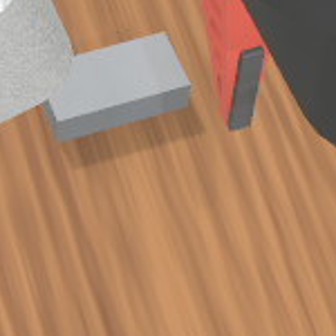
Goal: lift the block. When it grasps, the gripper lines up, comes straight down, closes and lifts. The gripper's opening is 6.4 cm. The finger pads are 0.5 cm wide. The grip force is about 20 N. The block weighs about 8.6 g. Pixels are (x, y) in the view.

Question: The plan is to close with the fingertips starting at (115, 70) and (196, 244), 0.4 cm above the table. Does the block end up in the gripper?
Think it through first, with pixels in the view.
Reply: Way in: a finger hits the block at (109, 58).
Answer: No
